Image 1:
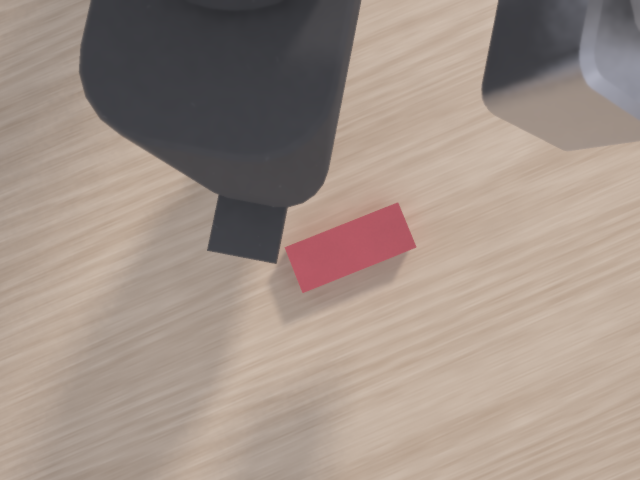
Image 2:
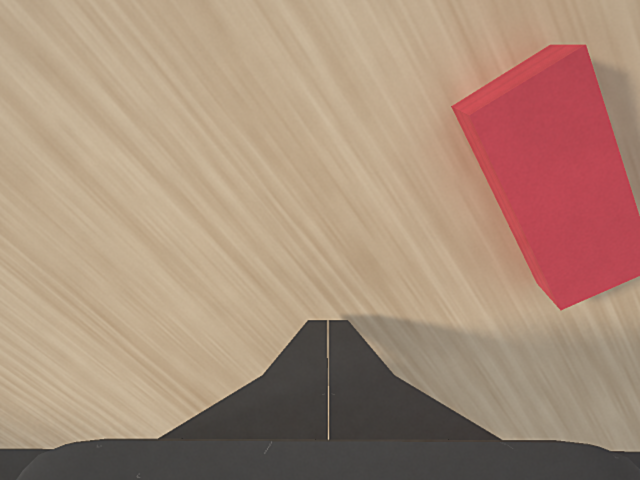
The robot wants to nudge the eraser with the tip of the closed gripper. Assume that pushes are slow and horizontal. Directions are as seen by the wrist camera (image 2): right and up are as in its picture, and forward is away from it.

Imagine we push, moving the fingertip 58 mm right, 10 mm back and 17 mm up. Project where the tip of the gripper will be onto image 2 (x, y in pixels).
(568, 261)

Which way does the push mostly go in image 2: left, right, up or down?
right

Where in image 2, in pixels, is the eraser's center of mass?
(556, 189)

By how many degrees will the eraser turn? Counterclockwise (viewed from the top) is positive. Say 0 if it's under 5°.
24

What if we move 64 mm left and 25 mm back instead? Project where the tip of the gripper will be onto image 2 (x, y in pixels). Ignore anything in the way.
(17, 351)
